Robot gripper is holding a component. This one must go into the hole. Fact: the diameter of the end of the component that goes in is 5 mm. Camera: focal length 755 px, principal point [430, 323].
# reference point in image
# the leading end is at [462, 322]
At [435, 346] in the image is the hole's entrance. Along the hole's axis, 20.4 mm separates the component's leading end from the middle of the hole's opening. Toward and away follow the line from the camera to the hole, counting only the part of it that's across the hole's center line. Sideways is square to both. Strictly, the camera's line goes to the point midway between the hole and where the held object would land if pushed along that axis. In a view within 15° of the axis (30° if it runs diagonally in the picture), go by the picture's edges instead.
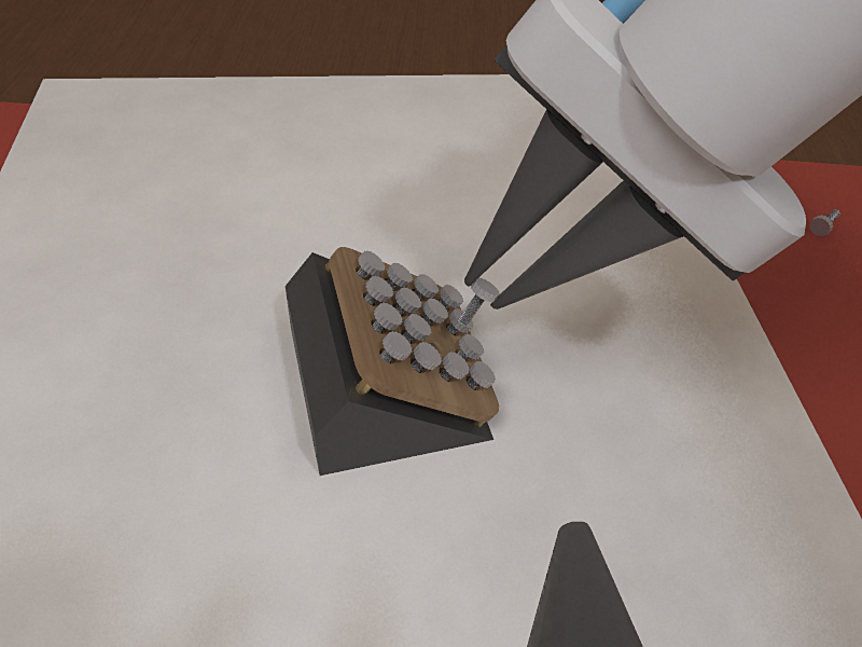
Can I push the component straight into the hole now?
Not yet. Tilt the component's rear end 9° toward the bottom of the picture, pivoting on its leading end. Shift the component 1 mm toward the top of the picture and 5 mm to the far side. Then push it straight in.
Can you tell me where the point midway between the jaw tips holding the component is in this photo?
[480, 294]
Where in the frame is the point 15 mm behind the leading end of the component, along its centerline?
[481, 295]
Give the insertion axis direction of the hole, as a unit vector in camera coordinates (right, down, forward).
[-0.62, 0.63, 0.46]
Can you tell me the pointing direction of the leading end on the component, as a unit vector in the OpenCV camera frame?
[-0.51, 0.75, 0.42]
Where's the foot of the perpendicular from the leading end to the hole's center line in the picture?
[465, 317]
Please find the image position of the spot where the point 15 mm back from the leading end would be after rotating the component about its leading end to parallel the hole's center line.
[485, 299]
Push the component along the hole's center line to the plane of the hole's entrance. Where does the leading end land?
[432, 351]
